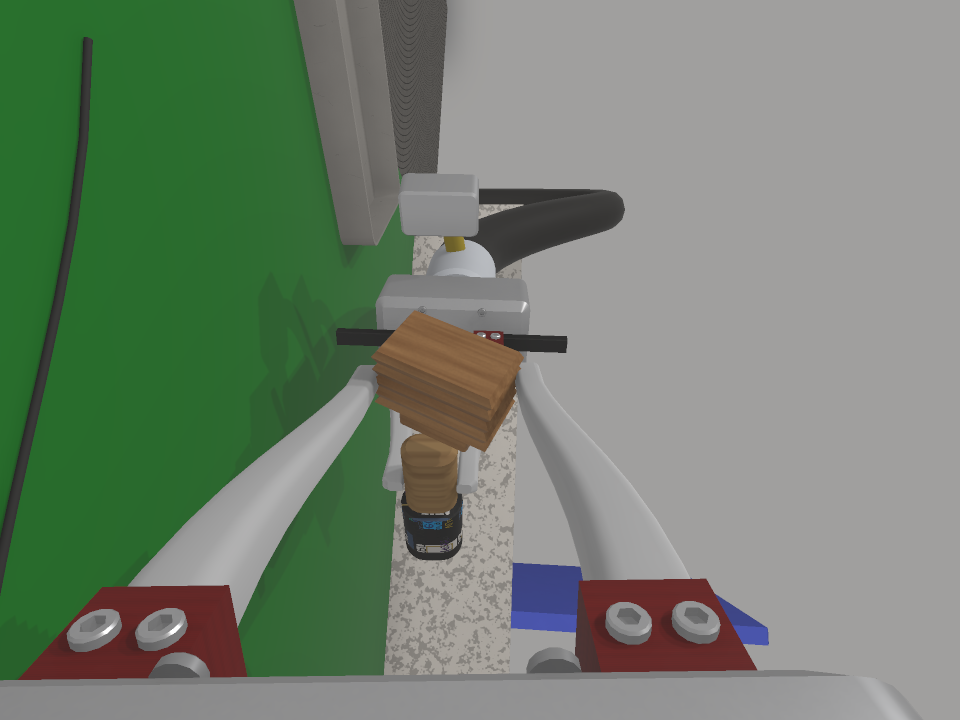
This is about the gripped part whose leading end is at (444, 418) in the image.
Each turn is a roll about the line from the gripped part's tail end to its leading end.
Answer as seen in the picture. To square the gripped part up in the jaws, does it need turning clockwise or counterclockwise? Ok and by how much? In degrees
Counterclockwise, 26°

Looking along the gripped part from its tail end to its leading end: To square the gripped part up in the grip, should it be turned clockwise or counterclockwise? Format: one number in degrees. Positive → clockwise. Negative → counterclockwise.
-26

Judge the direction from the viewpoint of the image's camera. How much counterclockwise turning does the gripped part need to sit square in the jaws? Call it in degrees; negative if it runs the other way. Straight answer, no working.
26

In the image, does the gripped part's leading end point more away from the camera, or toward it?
Away

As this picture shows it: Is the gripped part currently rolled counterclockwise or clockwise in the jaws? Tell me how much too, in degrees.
Clockwise, 26°
